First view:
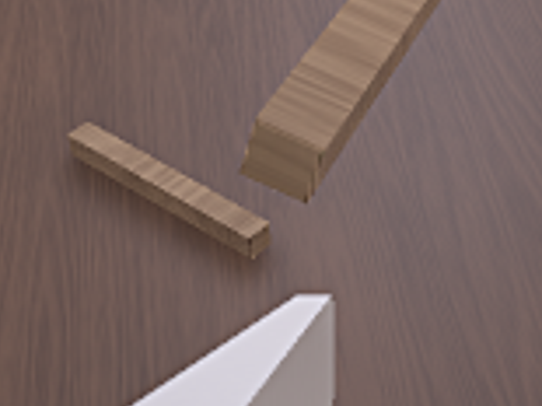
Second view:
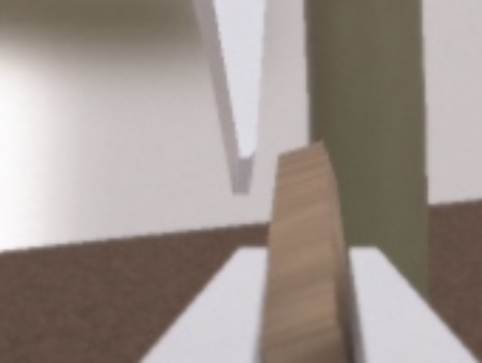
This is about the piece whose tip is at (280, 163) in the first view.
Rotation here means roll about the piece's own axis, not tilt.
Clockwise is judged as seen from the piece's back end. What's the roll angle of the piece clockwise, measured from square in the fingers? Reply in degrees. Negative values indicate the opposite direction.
-18
